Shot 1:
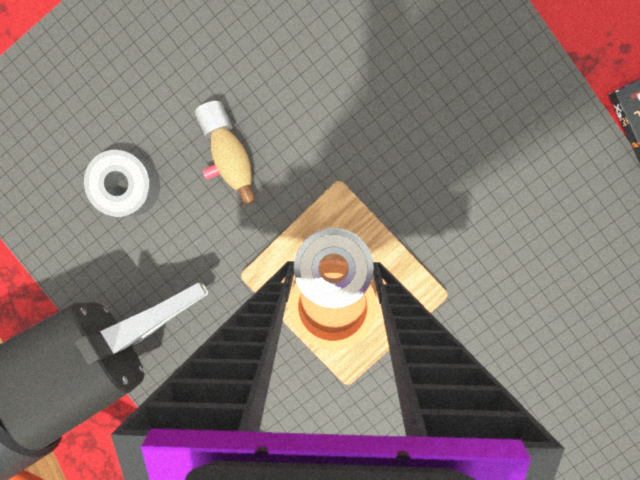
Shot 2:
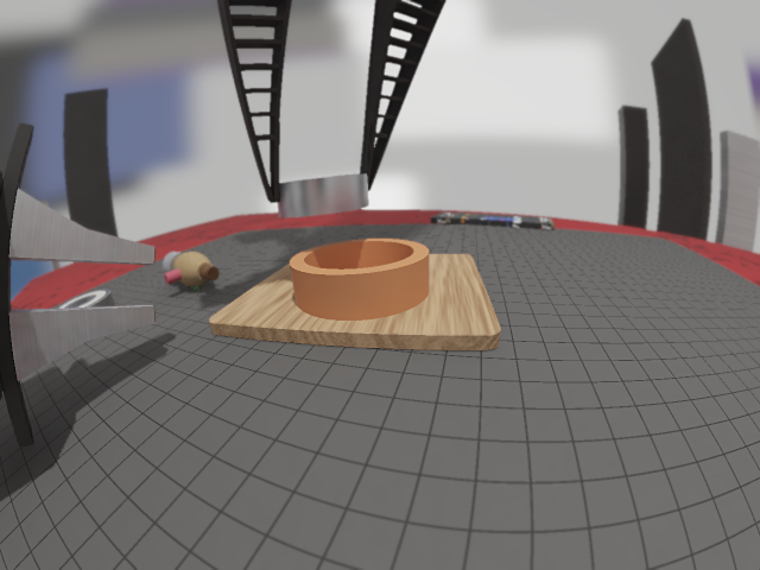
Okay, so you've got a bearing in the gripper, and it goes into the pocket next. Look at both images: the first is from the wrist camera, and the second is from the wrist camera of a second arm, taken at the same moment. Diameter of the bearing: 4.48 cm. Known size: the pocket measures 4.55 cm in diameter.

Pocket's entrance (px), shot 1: (332, 307)
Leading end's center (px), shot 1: (333, 264)
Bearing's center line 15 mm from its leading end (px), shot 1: (333, 268)
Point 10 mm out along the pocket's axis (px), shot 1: (332, 311)
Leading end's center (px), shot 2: (323, 209)
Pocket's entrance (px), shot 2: (358, 252)
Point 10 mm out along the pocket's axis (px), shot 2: (356, 229)
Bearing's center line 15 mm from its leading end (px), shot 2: (320, 179)
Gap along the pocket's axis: 17 mm
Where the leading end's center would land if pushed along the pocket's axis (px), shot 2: (327, 243)
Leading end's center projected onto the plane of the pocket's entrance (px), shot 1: (333, 260)

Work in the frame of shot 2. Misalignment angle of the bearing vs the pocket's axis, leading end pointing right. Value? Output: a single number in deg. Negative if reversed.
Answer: 0

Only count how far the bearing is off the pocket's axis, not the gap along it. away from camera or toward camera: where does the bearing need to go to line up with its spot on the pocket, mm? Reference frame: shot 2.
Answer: toward camera, 28 mm

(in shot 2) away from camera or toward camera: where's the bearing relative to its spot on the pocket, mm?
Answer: away from camera, 28 mm
